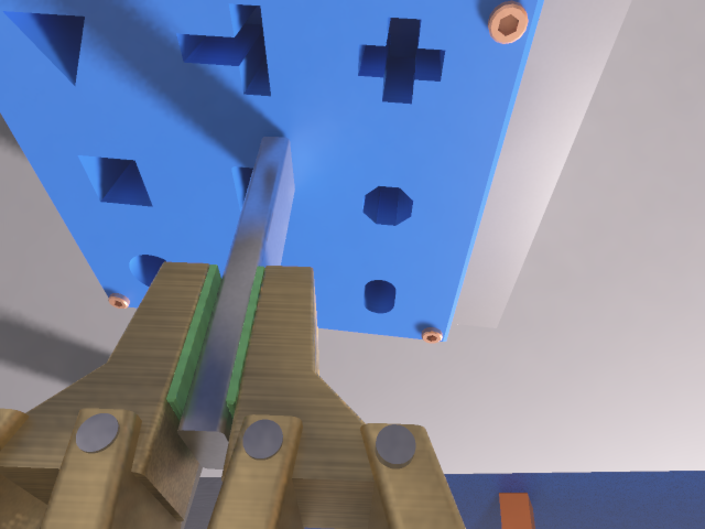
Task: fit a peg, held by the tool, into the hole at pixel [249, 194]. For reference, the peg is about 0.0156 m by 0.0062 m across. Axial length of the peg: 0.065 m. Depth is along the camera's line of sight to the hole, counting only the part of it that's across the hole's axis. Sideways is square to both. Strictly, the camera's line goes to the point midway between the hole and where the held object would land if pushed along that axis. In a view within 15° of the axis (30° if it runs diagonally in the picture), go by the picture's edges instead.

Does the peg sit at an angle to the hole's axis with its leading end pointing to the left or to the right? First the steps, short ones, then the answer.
Leading end at (279, 165)
50 mm back along its center line: (234, 358)
If it were straight, that would be at (207, 349)
The difference has a component of 28.2 px to the right
At about 6.36 px/mm, that's 28.2 / 6.36 = 4.4 mm
Its rear end leans asin(4.4 / 50) = 5° that way, so its leading end points to the left
Answer: Left
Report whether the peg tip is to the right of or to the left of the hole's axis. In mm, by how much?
Right, 3.9 mm
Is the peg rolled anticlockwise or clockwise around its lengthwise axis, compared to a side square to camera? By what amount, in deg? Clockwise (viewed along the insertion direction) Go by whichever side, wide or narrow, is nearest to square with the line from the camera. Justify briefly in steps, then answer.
Across its leading end, its midline runs from (265, 165) to (292, 166)
Square to the camera, that would run from (266, 162) to (292, 169)
So it's rolled about 17° anticlockwise
Answer: Anticlockwise, 17°
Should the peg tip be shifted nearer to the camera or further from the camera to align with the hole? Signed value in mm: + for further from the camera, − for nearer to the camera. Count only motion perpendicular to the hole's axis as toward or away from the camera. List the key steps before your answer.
Leading end at (279, 165), hole at (249, 194)
Gap along the axis ≈ 0.7 mm
Pushed straight in, it lands at (279, 164)
Its miss has a component of 39.8 px nearer to the camera
Scale that way ≈ 3.18 px/mm
Offset = 39.8 / 3.18 = 12.5 mm
Answer: 12.5
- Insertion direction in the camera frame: [0.12, -0.73, 0.68]
